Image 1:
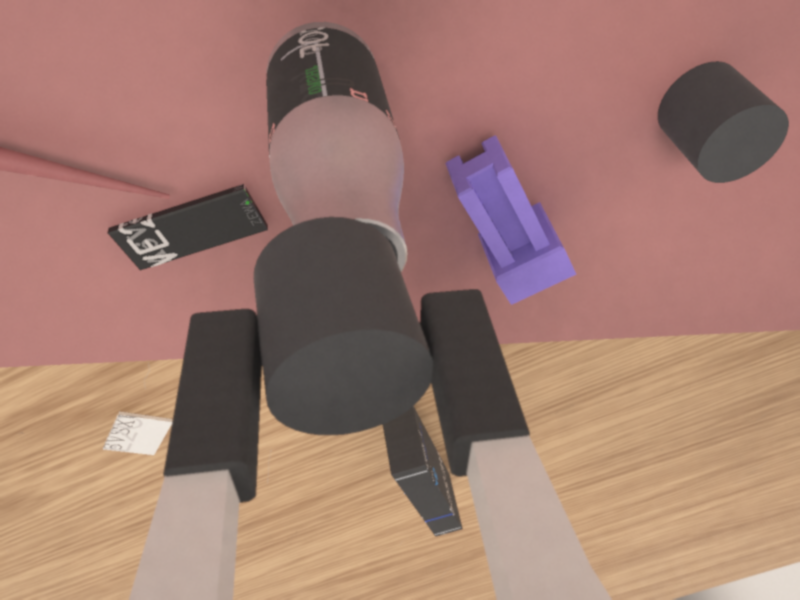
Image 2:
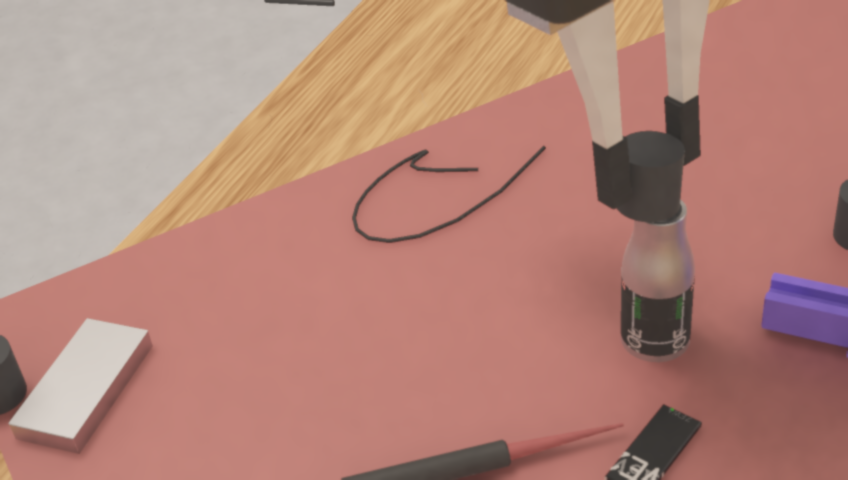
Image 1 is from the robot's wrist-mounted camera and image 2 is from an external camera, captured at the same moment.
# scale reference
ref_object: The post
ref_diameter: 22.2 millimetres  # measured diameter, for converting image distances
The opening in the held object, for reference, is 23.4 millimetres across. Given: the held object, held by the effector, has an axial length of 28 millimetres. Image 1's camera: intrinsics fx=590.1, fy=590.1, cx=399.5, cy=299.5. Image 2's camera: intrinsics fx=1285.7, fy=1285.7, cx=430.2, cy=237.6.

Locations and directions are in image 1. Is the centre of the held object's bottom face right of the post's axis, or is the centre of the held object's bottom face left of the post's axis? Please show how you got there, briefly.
Leading end at (326, 273), post at (354, 262)
Gap along the axis ≈ 4.5 mm
Pushed straight on, it lands at (324, 257)
Its miss has a component of 28.9 px left
Scale that way ≈ 4.98 px/mm
Offset = 28.9 / 4.98 = 5.8 mm
So: Left
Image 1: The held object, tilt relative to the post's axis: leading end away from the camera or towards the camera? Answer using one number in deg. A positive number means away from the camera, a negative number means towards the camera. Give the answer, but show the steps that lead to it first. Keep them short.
Leading end at (326, 273)
20 mm back along its center line: (343, 351)
If it were straight, that would be at (336, 354)
The difference has a component of 2.0 px towards the camera
At about 3.55 px/mm, that's 2.0 / 3.55 = 0.6 mm
Its rear end leans asin(0.6 / 20) = 2° that way, so its leading end points away from the camera
So: +2
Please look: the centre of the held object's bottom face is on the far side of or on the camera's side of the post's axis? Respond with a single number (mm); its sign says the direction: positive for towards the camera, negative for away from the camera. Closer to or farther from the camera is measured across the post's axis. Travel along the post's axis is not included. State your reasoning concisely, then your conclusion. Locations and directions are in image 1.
Image 1: leading end at (326, 273), post at (354, 262)
Image 2: leading end at (647, 203), post at (660, 208)
Let g be the gap along the axis, d the offset away from image 1's camera, and s the offset to the right in image 1
s ≈ -5.8 mm
In image 1 it looks 1.1 mm out along the axis: 0.7 g + 0.72 d + 0.02 s = 1.1
In image 2 it looks 1.8 mm out along the axis: 0.77 g - 0.42 d + 0.48 s = 1.8
Solving: g = 4.5 mm, d = -2.7 mm
So: +2.7
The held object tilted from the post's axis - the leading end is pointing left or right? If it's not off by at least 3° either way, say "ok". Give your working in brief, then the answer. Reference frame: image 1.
Leading end at (326, 273)
20 mm back along its center line: (343, 351)
If it were straight, that would be at (336, 354)
The difference has a component of 8.4 px right
At about 5.86 px/mm, that's 8.4 / 5.86 = 1.4 mm
Its rear end leans asin(1.4 / 20) = 4° that way, so its leading end points left
So: Left
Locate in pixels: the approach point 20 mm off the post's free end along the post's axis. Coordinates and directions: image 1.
(367, 338)
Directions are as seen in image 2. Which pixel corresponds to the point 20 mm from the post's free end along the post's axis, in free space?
(662, 171)
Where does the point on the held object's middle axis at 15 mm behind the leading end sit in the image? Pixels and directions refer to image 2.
(649, 174)
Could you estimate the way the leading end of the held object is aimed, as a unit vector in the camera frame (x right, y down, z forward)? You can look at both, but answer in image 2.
[0.05, 0.80, 0.60]
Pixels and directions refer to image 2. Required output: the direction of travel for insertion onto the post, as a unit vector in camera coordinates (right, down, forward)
[0.08, 0.76, 0.65]
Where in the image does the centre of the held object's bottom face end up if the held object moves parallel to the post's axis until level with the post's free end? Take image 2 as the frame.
(646, 211)
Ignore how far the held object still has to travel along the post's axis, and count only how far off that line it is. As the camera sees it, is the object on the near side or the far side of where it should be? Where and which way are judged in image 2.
the near side
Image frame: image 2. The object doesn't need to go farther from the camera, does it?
Yes, it does.
